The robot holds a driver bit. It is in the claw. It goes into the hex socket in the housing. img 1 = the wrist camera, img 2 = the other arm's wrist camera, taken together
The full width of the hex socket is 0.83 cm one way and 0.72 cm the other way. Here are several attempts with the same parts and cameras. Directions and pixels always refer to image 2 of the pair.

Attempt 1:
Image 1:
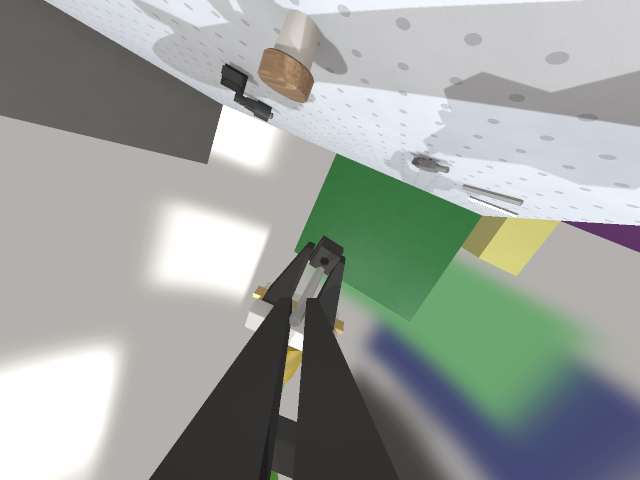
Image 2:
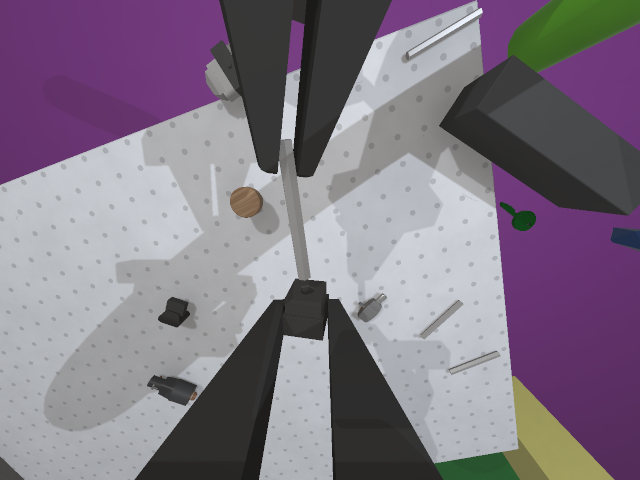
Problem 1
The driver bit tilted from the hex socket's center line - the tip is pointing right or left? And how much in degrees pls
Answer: 6.5 degrees right
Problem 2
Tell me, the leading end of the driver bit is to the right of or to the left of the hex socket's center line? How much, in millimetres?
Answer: 1 mm left
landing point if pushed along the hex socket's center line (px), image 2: (304, 293)
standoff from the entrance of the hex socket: 10 mm

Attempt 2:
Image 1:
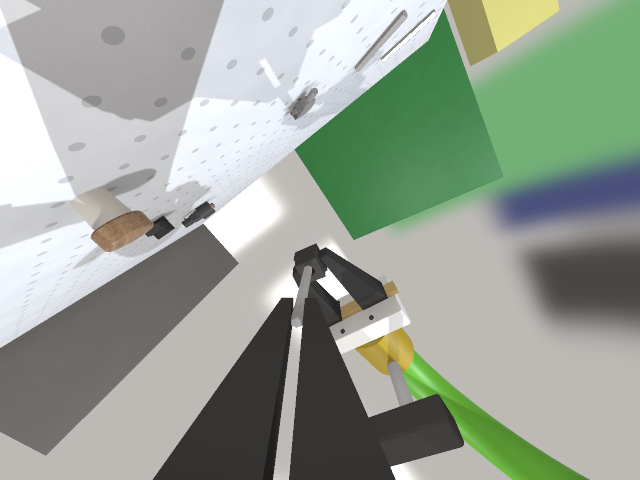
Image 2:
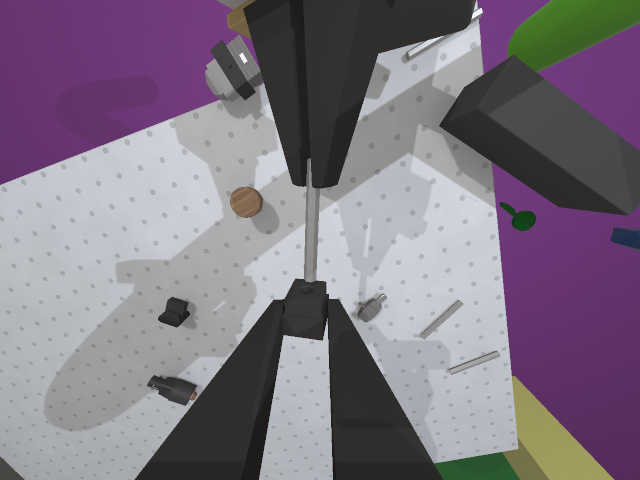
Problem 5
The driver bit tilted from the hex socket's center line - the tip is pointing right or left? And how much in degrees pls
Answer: 2.5 degrees left
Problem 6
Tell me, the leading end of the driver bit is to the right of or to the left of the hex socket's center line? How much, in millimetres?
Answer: 2 mm right
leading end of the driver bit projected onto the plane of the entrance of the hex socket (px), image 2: (310, 284)
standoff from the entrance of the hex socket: 3 mm

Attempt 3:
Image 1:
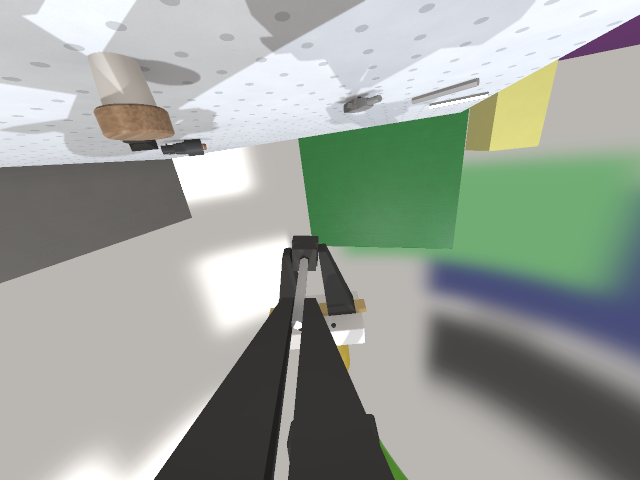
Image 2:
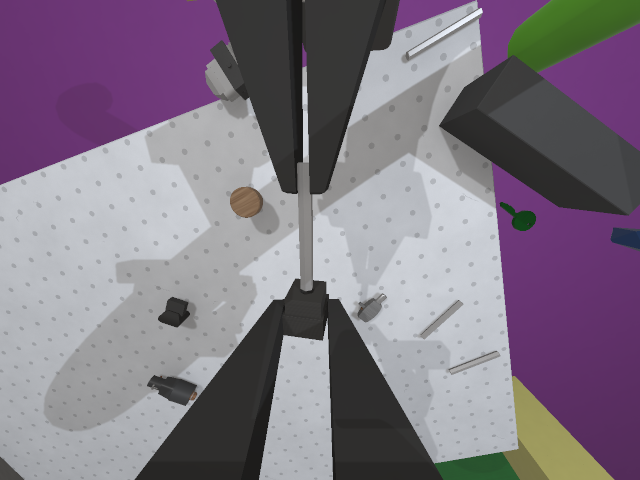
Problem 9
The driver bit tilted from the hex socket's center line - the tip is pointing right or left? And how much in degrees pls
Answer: 0.0 degrees
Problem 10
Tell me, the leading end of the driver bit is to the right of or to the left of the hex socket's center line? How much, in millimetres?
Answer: 0 mm
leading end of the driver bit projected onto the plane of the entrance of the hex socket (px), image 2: (306, 289)
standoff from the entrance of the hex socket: 1 mm

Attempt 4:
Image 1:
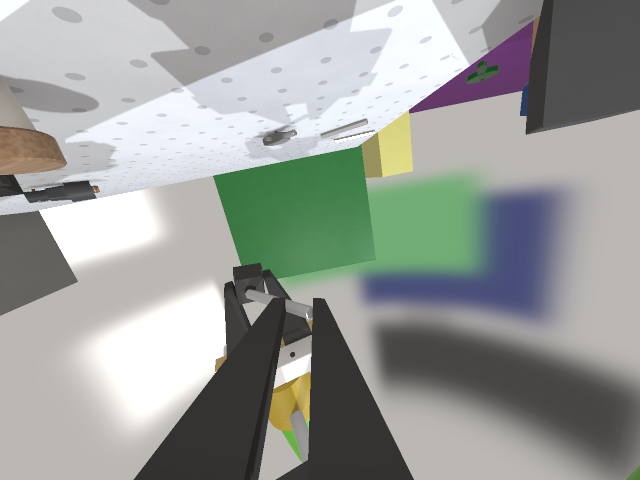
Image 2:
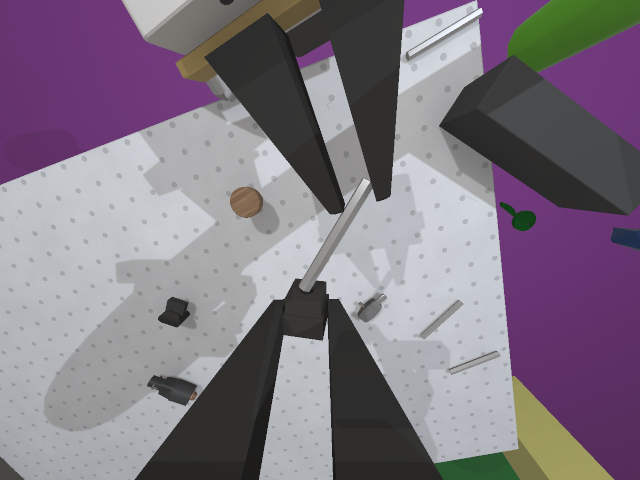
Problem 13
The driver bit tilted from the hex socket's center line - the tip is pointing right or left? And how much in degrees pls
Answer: 29.8 degrees left
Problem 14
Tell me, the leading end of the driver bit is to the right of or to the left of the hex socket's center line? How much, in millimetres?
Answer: 2 mm left
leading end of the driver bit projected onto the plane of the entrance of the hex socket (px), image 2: (303, 291)
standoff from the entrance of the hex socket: 2 mm
